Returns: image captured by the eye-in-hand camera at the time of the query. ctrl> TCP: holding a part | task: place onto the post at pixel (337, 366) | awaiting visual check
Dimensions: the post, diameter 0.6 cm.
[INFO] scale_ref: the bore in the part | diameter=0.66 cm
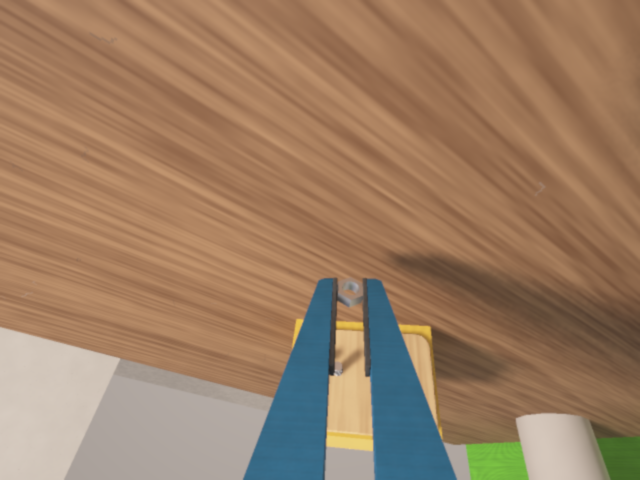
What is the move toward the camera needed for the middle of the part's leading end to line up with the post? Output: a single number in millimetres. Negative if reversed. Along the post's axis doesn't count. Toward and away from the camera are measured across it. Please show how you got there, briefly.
Leading end at (348, 296), post at (337, 366)
Gap along the axis ≈ 85.7 mm
Pushed straight on, it lands at (351, 366)
Its miss has a component of 1.9 px toward the camera
Scale that way ≈ 1.72 px/mm
Offset = 1.9 / 1.72 = 1.1 mm
So: -1.1
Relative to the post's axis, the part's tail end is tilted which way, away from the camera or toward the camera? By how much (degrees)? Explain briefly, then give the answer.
Leading end at (348, 296)
10 mm back along its center line: (352, 279)
If it were straight, that would be at (348, 283)
The difference has a component of 3.1 px away from the camera
At about 2.33 px/mm, that's 3.1 / 2.33 = 1.3 mm
Its tail end leans asin(1.3 / 10) = 7° that way, so its leading end points toward the camera
So: away, 7 degrees
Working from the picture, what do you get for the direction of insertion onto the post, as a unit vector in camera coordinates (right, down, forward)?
[0.08, 0.62, 0.78]
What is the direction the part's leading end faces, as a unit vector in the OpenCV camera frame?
[-0.09, 0.72, 0.68]
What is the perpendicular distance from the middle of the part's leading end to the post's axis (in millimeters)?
8.3 mm
